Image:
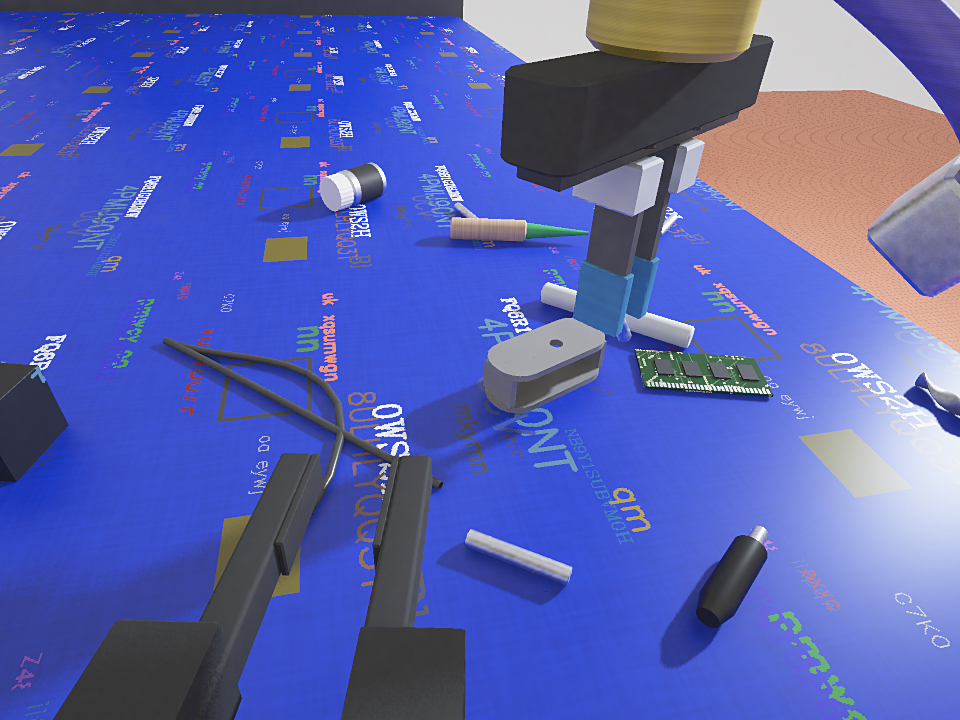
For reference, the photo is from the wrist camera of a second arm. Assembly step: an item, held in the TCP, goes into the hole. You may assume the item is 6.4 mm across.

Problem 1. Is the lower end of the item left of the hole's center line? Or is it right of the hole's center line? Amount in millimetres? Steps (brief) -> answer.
Tip at (624,336), hole at (556,343)
Gap along the axis ≈ 7.7 mm
Pushed straight in, it lands at (621,350)
Its miss has a component of 65.3 px right
Scale that way ≈ 2.14 px/mm
Offset = 65.3 / 2.14 = 30.5 mm
Answer: 30.5 mm right

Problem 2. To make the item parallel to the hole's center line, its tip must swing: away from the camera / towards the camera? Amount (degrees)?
27° towards

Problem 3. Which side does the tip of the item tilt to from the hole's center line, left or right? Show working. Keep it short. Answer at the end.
Tip at (624,336)
10 mm back along its center line: (619,325)
If it were straight, that would be at (628,318)
The difference has a component of 7.6 px left
At about 2.27 px/mm, that's 7.6 / 2.27 = 3.3 mm
Its back end leans asin(3.3 / 10) = 19° that way, so its tip points right
Answer: right
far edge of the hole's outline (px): (557,339)
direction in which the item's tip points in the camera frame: [0.41, 0.49, 0.77]
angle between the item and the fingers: 33°
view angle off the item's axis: 34°
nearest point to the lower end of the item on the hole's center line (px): (558,329)
